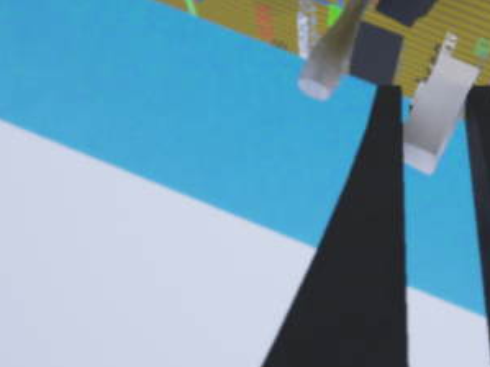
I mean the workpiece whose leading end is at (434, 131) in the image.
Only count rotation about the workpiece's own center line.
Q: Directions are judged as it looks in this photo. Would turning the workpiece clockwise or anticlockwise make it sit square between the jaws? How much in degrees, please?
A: 27.3° anticlockwise
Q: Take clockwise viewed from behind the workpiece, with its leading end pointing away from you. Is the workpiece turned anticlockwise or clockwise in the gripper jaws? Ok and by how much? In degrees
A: 27.3° clockwise
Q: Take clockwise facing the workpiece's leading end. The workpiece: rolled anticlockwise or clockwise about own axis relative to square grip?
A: anticlockwise
